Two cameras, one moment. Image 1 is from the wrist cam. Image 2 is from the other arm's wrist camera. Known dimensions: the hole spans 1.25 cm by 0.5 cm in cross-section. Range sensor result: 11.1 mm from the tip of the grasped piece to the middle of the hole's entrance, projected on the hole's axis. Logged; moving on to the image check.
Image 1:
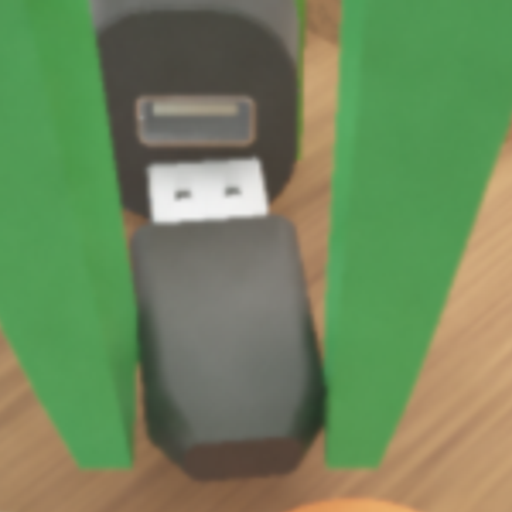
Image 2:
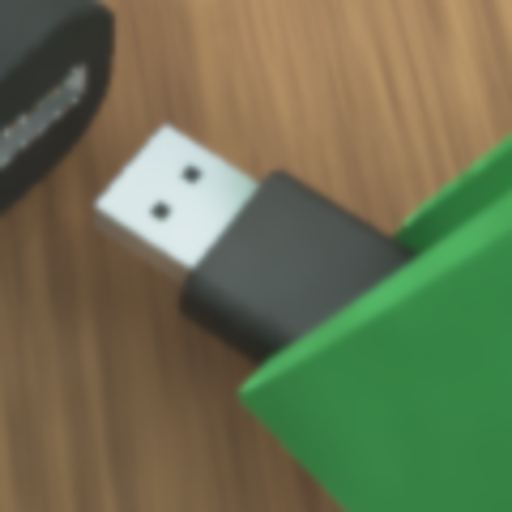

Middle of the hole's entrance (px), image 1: [195, 121]
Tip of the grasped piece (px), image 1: [204, 179]
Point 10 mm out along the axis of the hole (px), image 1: [193, 174]
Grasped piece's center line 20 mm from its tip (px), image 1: [220, 298]
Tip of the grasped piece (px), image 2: [128, 174]
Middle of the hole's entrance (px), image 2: [40, 117]
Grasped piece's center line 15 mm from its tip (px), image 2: [252, 254]
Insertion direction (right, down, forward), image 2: [-0.71, -0.61, 0.34]
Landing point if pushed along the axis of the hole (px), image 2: [48, 109]
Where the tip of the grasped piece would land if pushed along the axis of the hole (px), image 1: [206, 120]
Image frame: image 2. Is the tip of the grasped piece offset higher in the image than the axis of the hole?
Yes
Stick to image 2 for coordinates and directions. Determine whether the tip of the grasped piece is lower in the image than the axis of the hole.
No
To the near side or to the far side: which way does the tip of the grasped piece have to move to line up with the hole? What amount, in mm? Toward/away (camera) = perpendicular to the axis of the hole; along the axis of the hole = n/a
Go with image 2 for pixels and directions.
0.5 mm to the near side
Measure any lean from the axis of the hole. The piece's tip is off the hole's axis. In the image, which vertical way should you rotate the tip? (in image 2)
Up
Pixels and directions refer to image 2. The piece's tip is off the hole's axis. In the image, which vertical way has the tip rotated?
Down
